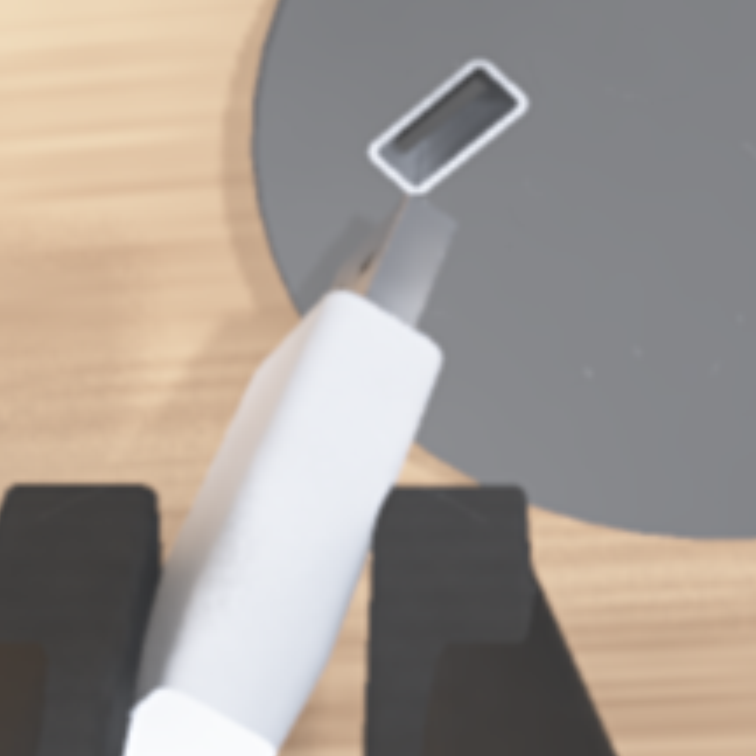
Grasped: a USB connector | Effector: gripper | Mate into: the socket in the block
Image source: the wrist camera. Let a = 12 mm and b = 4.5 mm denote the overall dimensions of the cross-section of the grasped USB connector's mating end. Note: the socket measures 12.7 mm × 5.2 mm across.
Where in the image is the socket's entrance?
(447, 127)

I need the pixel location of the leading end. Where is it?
(398, 244)

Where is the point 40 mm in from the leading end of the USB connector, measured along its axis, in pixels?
(198, 711)

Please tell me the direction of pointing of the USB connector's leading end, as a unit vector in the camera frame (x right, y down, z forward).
[0.28, -0.62, 0.73]

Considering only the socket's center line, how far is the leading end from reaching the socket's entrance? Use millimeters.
15.2 mm

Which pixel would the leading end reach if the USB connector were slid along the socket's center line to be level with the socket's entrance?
(414, 143)

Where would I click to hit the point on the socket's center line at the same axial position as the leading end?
(434, 228)

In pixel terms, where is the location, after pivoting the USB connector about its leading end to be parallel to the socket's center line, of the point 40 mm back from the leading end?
(336, 635)

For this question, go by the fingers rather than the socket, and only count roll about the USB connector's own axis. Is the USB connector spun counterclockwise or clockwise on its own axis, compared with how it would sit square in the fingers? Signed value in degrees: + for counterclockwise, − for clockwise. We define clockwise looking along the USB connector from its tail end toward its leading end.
-29

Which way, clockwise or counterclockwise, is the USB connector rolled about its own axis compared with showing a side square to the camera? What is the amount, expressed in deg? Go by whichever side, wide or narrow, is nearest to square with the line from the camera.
Clockwise, 13°

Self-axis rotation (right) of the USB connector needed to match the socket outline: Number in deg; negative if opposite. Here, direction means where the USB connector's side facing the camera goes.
13

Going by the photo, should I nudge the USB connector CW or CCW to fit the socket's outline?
Nudge it 13° CW.

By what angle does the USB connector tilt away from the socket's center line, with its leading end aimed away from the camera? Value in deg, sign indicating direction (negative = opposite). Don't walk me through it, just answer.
-15

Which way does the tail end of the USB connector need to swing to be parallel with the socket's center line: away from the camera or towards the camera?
Towards

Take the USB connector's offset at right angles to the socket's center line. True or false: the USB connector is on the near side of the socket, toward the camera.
False

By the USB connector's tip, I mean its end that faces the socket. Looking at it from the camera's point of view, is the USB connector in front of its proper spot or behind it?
behind
